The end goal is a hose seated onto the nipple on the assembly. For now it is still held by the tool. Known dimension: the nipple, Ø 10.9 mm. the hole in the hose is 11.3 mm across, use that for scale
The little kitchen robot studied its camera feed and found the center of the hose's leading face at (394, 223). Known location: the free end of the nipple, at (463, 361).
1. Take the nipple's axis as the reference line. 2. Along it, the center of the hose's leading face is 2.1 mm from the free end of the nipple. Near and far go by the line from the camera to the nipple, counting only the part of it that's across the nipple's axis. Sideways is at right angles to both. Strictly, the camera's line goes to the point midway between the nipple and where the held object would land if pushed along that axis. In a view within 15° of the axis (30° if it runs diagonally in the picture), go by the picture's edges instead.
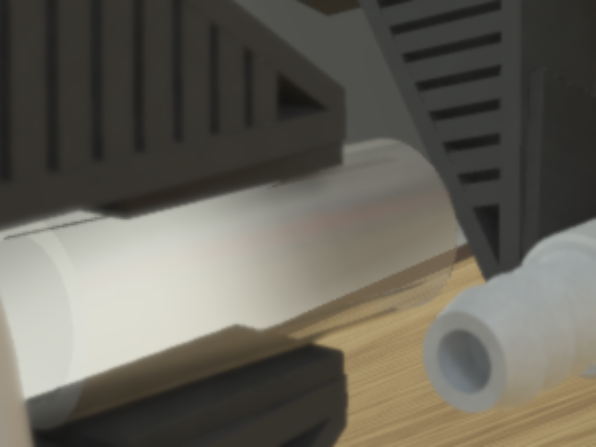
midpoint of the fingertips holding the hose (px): (290, 246)
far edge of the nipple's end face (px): (427, 374)
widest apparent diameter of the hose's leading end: 172 px
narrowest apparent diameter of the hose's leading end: 121 px
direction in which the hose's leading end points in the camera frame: [0.70, -0.01, 0.71]
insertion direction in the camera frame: [0.62, -0.01, 0.79]
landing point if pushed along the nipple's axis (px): (408, 218)
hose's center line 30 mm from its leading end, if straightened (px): (147, 303)

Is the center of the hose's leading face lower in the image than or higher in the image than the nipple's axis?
higher

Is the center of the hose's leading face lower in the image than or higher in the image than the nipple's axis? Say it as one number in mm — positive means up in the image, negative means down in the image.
12.8

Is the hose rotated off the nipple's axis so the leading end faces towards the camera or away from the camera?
towards
